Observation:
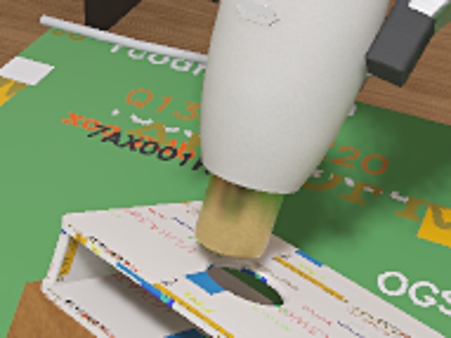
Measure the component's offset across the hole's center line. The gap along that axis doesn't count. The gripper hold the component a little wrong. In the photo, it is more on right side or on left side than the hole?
Left side

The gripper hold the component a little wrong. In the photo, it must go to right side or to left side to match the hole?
Right side

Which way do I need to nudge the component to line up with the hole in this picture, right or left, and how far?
Right, 9.3 mm

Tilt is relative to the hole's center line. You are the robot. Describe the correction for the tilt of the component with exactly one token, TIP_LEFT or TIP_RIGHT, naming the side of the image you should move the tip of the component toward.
TIP_LEFT

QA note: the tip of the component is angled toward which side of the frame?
Right
